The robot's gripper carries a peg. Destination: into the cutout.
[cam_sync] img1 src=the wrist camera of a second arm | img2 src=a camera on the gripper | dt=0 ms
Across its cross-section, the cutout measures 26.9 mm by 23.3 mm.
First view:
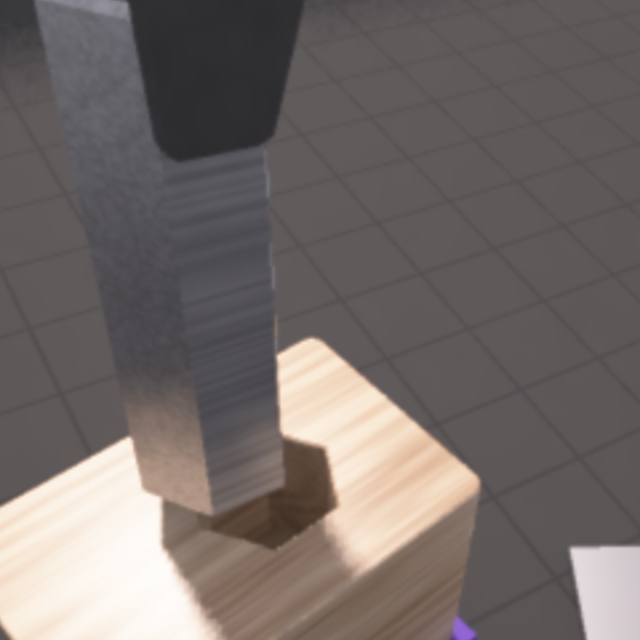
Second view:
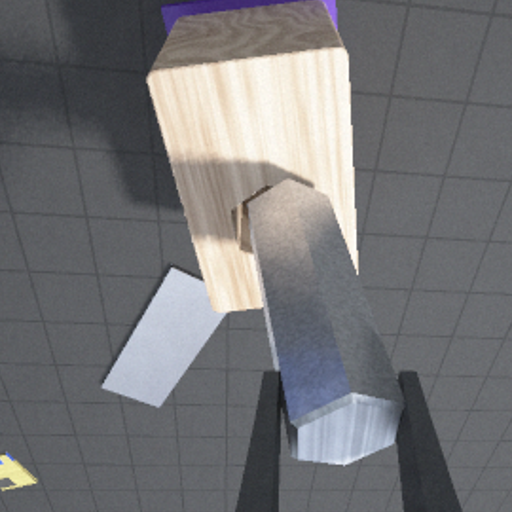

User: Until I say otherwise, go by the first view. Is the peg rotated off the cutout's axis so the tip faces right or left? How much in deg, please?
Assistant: left, 3°
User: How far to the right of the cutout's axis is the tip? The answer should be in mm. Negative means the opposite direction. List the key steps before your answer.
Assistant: Tip at [216, 467], cutout at [266, 485]
Gap along the axis ≈ 5.4 mm
Pushed straight in, it lands at [220, 486]
Its miss has a component of 44.9 px left
Scale that way ≈ 5.82 px/mm
Offset = 44.9 / 5.82 = 7.7 mm
Final answer: -7.7
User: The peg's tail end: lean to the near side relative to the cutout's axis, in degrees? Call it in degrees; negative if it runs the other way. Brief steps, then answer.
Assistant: If it were straight, the peg would be seen about 39° from end-on
It's seen about 48° from end-on
Its tail end leans 48 - 39 = 9° to the far side, so its tip points to the near side
Final answer: -9
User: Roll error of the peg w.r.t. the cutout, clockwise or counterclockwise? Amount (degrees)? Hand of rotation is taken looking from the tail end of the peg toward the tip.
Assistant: clockwise, 5°
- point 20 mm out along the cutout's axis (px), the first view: [254, 409]
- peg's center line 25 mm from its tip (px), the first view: [199, 344]
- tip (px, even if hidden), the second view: [288, 216]
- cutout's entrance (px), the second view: [273, 227]
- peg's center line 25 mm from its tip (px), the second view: [303, 273]
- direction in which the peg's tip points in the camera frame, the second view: [-0.19, -0.73, 0.65]
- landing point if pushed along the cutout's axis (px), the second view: [287, 206]
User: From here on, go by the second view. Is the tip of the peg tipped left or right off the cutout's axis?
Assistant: left
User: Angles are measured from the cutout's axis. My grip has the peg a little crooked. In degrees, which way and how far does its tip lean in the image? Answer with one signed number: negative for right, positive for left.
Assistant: 7°
